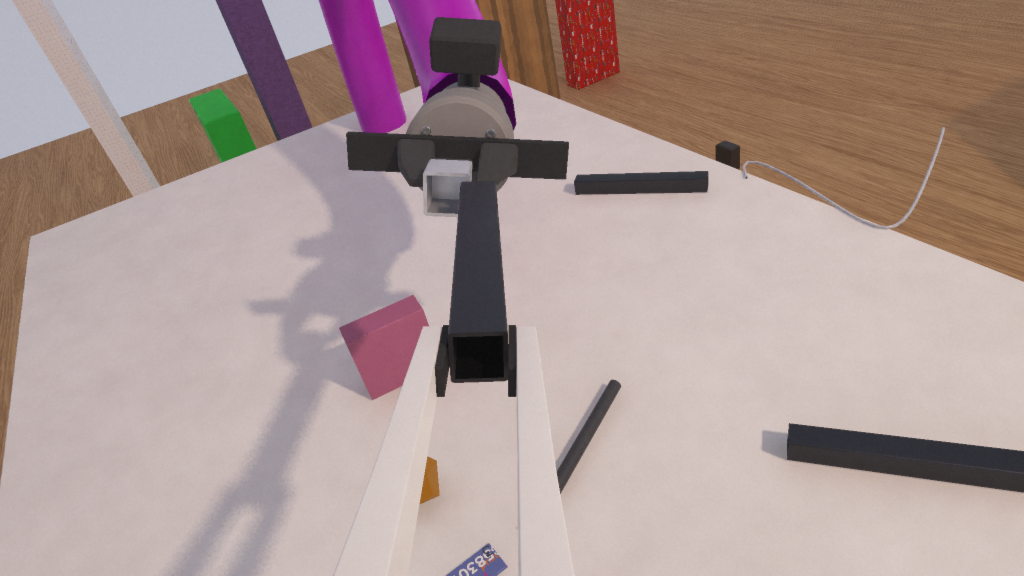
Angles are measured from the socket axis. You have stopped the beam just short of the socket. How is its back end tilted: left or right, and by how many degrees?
Right, 3°
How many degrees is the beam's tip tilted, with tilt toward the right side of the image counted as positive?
-3°
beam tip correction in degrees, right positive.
3
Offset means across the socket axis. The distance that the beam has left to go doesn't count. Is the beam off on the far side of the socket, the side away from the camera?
No
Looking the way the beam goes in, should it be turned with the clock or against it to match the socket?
With it
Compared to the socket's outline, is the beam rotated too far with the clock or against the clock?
against
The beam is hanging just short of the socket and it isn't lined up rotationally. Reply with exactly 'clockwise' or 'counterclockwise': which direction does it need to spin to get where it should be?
clockwise
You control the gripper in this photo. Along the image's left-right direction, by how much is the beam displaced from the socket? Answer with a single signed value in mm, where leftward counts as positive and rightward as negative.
-13.9 mm
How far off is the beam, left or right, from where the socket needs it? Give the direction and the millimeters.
13.9 mm right
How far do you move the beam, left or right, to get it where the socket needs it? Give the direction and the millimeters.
13.9 mm left
